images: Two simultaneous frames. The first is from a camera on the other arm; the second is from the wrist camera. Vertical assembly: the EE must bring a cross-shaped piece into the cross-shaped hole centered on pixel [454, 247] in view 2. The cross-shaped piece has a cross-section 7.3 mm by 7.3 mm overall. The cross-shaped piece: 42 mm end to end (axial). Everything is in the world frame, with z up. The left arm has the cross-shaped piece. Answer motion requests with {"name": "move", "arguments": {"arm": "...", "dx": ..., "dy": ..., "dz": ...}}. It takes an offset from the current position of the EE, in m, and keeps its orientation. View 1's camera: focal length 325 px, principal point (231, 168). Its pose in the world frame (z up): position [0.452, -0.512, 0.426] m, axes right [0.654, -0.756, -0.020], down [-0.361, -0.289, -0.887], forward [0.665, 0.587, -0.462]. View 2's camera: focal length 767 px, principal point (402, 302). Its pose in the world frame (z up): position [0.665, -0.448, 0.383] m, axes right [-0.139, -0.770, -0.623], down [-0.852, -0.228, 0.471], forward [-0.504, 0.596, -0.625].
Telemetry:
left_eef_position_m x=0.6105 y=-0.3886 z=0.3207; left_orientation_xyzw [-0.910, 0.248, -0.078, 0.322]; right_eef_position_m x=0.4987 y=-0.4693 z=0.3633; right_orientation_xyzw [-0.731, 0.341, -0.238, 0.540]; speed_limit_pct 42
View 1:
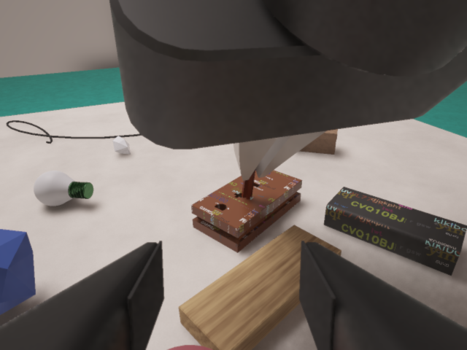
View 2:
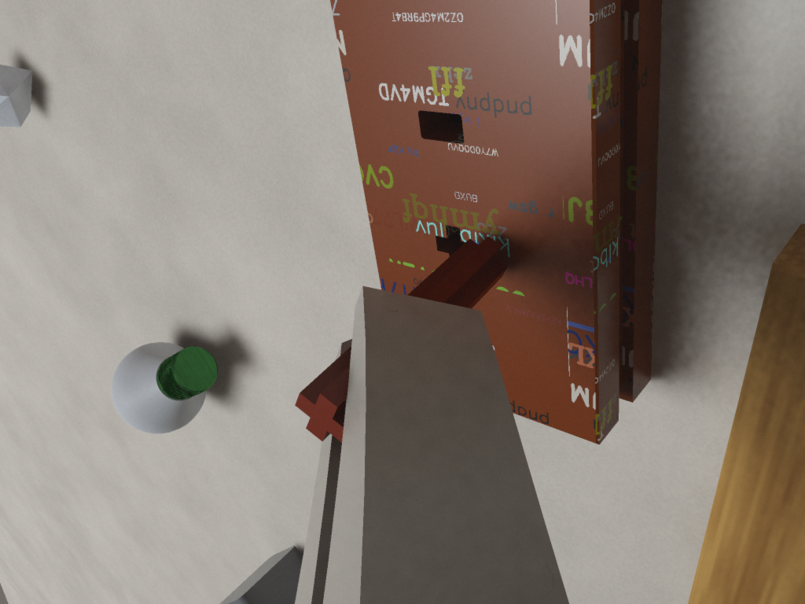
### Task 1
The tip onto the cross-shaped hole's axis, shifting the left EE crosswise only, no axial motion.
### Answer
{"name": "move", "arguments": {"arm": "left", "dx": -0.0005, "dy": 0.0072, "dz": 0.0000}}
